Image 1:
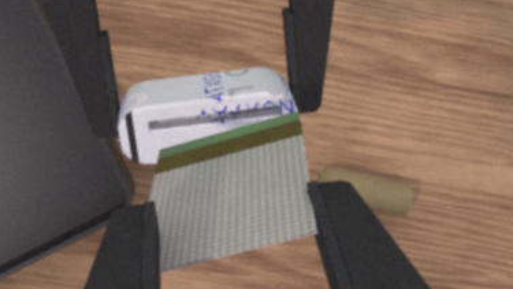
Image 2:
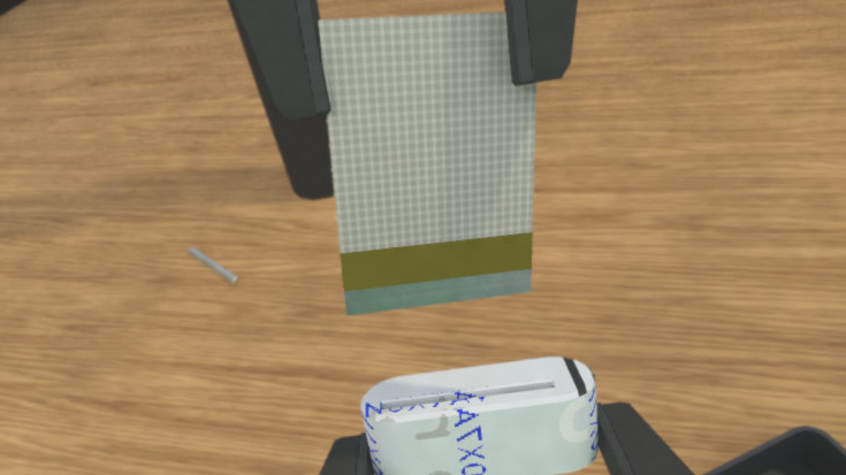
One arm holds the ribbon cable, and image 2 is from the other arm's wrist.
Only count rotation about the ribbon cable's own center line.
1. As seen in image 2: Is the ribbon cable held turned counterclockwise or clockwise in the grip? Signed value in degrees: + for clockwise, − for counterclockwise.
-12.3
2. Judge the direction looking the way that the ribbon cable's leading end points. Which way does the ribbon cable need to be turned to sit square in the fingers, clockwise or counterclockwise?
clockwise
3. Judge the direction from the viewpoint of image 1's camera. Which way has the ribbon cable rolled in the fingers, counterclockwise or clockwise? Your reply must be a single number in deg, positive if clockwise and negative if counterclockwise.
-12.3
